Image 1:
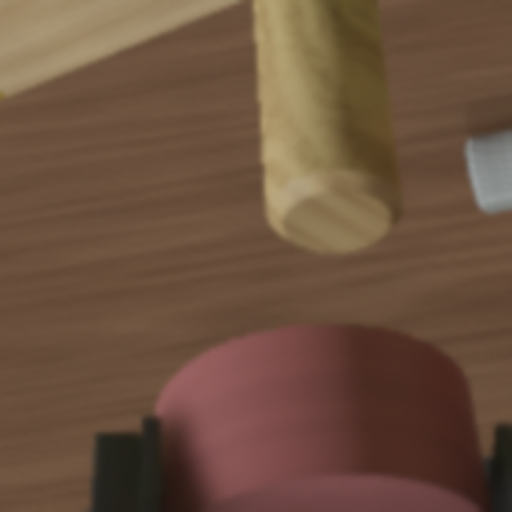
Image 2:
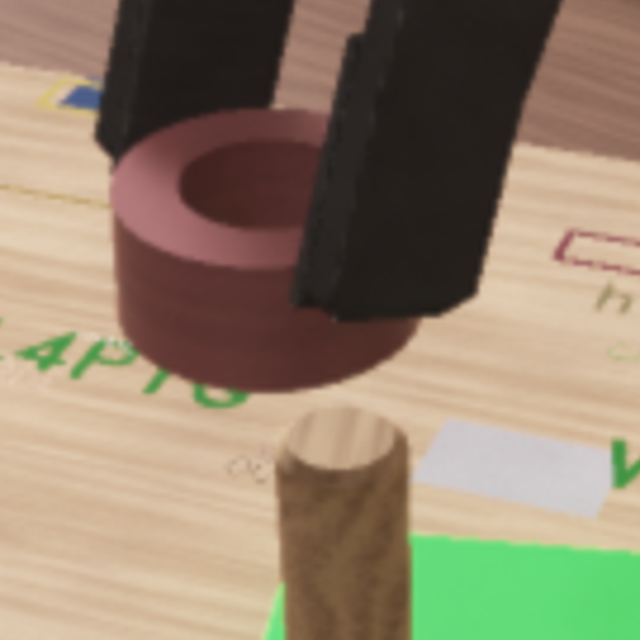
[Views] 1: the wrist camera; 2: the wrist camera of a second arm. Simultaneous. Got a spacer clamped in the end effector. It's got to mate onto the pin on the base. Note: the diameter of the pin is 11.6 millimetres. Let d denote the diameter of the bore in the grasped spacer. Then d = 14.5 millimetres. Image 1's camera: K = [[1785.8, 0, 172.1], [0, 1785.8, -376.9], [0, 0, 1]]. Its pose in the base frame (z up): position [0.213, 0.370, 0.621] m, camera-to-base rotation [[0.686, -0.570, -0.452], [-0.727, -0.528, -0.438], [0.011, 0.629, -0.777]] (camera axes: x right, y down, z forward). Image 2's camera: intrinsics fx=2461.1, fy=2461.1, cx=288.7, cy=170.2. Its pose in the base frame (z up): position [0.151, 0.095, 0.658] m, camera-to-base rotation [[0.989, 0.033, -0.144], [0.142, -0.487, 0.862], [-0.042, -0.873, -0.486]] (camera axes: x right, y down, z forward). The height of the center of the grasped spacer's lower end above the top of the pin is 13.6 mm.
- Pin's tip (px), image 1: (336, 222)
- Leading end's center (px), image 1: (313, 406)
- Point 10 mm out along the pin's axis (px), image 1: (346, 332)
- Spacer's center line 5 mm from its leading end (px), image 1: (319, 467)
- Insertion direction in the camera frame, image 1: [-0.01, -0.63, 0.78]
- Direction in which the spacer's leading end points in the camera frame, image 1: [-0.04, -0.62, 0.78]
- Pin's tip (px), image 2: (340, 436)
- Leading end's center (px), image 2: (270, 307)
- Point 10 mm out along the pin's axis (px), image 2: (337, 338)
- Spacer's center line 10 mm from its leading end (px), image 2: (267, 203)
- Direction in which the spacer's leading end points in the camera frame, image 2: [0.02, 0.87, 0.50]
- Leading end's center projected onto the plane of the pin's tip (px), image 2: (277, 442)
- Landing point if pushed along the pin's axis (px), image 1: (301, 253)
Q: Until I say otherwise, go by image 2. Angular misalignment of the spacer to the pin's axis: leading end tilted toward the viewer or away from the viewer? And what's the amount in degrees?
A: Away, 1 degree
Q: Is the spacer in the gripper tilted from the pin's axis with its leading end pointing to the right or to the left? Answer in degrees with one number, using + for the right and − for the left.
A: -1
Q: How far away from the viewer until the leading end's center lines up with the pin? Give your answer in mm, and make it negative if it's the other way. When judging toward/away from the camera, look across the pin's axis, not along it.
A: 0
